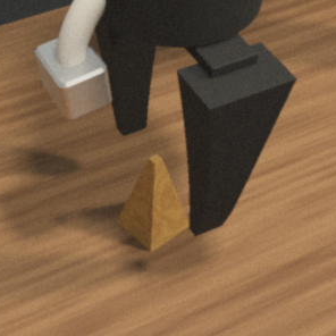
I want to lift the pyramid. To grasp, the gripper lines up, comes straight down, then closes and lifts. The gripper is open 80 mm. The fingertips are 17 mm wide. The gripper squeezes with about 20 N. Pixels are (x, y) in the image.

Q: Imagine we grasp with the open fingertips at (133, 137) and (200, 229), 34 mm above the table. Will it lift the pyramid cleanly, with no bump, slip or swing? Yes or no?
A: Yes
